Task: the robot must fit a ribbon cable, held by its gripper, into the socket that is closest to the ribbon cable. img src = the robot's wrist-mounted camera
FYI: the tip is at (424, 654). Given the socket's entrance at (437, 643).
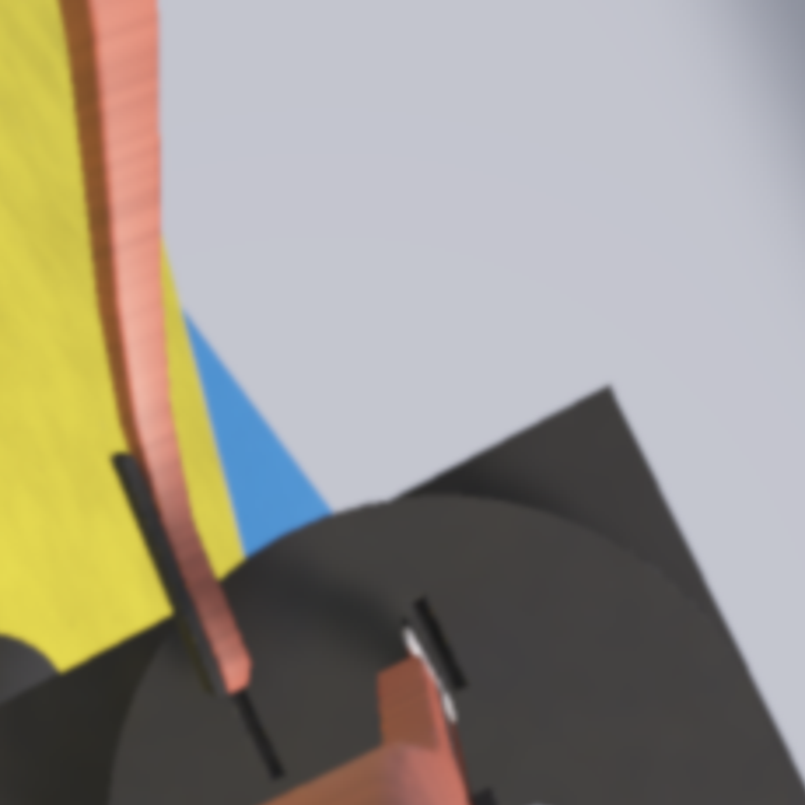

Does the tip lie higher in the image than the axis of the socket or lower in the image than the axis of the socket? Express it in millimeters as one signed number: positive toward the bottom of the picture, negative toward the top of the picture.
+1.1
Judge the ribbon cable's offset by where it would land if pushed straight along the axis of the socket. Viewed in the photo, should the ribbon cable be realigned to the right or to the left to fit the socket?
Right
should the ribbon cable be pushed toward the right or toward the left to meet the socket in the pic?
toward the right
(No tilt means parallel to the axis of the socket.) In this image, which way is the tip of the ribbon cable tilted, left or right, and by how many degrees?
Left, 12 degrees
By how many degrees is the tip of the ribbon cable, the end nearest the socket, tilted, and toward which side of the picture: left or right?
12° to the left
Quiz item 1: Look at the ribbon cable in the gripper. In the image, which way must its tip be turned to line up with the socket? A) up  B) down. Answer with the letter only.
B
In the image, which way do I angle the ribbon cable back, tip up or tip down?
Tip down
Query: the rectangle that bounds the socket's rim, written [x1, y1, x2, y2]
[409, 596, 465, 690]
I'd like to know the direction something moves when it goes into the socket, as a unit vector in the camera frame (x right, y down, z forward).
[0.21, -0.10, 0.97]
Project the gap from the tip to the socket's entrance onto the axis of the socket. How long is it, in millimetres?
Can't tell exactly from nearly end-on: probably 0 to 4 mm. A side view would settle it.
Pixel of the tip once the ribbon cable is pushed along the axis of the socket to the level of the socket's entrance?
(426, 654)
